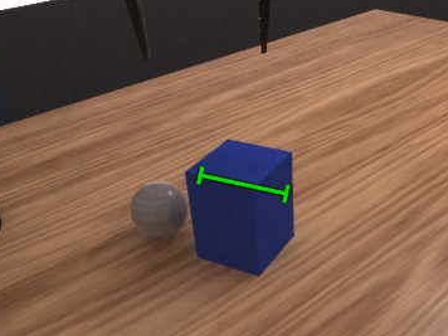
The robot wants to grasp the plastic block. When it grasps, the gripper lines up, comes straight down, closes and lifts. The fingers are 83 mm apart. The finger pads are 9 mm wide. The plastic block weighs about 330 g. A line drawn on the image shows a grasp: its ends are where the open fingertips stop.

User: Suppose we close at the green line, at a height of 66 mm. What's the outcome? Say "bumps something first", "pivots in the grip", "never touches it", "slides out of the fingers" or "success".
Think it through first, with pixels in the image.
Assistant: Open fingertips: (200, 175) and (286, 193)
Way in: clear.
The fingers overlap it by 21 mm from their tips.
Width at the pads: 63 mm
Once gripped, the pads press on it head-on.
Weight: about 330 g
Center of mass: (243, 206), 1 mm horizontally from the middle of where it's gripped
The pads can hold that.
Answer: success
